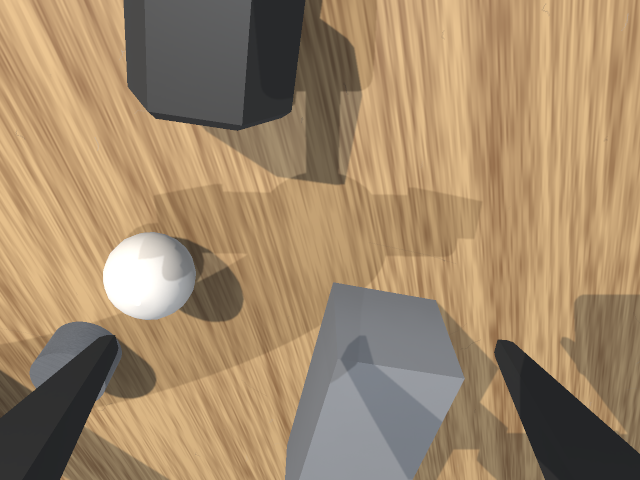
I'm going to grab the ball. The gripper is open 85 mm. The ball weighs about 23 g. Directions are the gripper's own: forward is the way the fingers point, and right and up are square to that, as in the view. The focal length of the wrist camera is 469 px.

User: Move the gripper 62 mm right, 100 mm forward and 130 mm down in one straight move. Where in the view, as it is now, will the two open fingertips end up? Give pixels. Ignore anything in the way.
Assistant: (342, 397) and (495, 398)

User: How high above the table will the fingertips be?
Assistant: 30 mm

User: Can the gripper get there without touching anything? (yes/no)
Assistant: no
